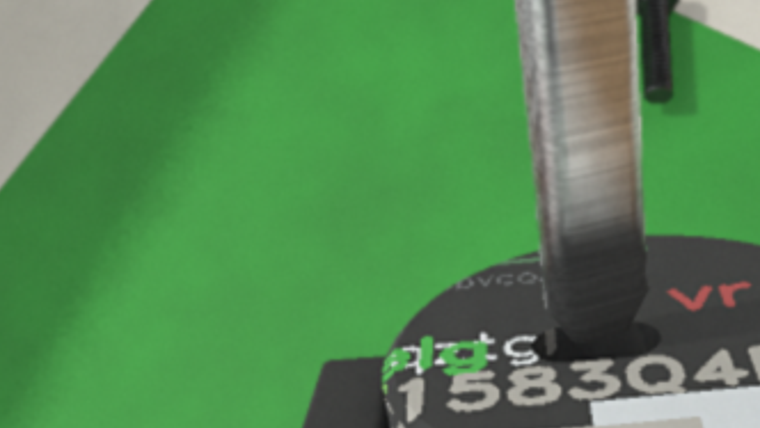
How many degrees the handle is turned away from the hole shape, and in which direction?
22° counterclockwise
